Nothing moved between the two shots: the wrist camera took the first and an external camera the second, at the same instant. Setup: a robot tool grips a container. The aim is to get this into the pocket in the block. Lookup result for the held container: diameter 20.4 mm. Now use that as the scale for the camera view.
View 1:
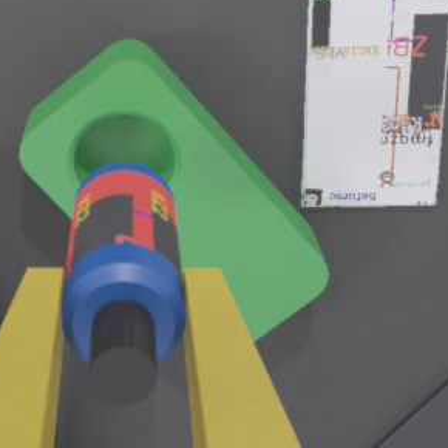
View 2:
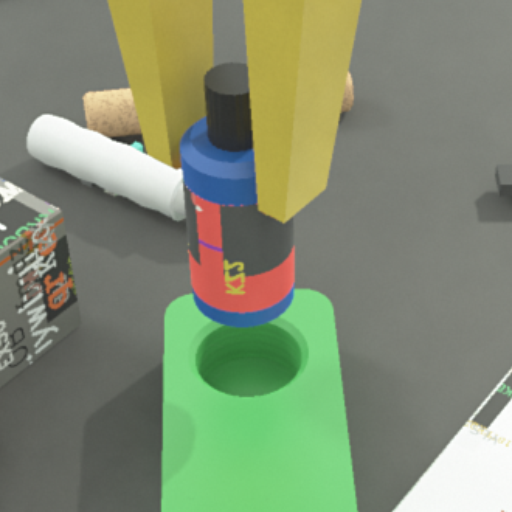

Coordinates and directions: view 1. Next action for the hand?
It's lined up and straight, so guide it straight in.
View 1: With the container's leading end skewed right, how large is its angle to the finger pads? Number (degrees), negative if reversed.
0
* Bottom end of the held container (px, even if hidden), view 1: [124, 203]
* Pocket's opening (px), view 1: [124, 164]
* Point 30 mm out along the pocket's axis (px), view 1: [124, 235]
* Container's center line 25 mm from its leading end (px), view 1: [123, 272]
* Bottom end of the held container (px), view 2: [244, 299]
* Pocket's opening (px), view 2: [248, 353]
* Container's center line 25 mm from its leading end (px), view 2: [239, 202]
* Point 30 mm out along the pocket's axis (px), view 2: [244, 246]
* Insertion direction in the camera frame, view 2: [-0.04, 0.71, 0.71]
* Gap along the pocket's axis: 16.3 mm
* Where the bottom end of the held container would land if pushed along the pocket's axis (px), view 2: [246, 355]
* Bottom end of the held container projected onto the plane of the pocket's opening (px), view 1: [124, 167]
